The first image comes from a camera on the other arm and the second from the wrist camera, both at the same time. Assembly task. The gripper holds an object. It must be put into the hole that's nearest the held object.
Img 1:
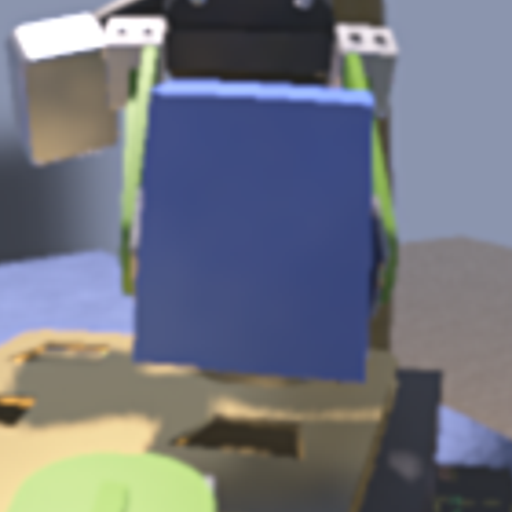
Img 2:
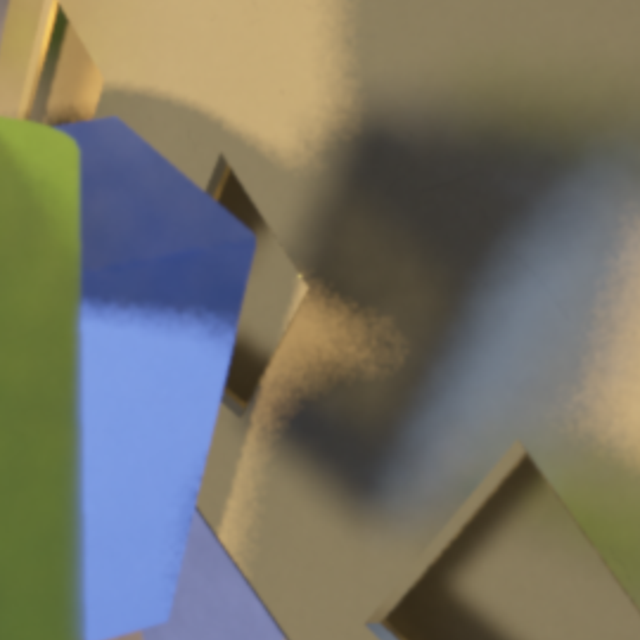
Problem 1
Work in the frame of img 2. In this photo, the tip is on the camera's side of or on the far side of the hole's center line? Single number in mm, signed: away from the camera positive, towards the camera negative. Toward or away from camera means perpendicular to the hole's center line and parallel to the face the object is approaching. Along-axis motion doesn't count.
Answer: -6.0

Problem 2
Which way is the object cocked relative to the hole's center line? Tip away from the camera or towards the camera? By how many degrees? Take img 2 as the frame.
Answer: towards, 7°

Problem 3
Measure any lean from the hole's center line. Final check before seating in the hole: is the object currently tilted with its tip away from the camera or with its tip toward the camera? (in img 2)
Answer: It is tilted with its tip 7° toward the camera.

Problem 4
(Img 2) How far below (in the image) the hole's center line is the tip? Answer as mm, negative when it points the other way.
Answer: 6.8

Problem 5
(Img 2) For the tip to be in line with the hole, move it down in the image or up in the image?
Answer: up

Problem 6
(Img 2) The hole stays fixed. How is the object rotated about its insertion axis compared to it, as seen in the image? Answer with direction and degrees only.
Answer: counterclockwise 9 degrees

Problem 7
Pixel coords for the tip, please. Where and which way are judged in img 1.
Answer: (251, 377)

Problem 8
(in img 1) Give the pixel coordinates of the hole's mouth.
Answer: (244, 433)

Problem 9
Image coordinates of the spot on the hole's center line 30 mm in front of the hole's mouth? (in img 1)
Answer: (242, 314)

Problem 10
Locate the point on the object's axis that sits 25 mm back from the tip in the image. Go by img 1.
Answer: (256, 281)

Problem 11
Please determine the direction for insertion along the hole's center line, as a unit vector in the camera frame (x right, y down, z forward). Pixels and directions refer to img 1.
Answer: [0.03, 0.93, 0.36]

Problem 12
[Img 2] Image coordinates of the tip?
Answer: (197, 364)

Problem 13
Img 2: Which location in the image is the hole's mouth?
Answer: (224, 302)

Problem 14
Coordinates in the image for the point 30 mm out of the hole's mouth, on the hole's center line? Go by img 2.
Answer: (27, 343)

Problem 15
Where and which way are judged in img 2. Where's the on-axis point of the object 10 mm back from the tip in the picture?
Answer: (124, 381)

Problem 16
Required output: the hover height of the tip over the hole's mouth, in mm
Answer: 11.3 mm

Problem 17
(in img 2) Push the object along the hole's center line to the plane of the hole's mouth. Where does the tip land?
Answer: (266, 346)

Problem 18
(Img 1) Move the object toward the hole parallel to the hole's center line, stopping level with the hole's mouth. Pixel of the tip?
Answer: (252, 419)
